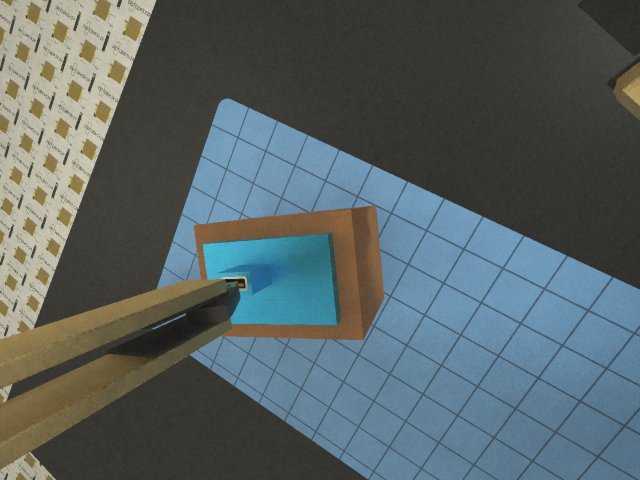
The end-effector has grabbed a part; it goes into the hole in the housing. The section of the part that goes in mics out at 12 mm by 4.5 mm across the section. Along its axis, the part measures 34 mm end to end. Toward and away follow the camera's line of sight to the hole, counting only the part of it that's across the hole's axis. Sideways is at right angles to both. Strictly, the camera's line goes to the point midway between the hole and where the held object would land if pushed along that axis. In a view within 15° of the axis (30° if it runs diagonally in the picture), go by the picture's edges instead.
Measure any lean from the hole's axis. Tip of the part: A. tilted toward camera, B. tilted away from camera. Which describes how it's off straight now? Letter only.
B
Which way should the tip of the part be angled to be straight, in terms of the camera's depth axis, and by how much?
Toward the camera, 19.0°
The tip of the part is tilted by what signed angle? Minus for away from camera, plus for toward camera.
-19.0°
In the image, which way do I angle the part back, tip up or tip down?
Tip down
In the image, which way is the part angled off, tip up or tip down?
Tip up
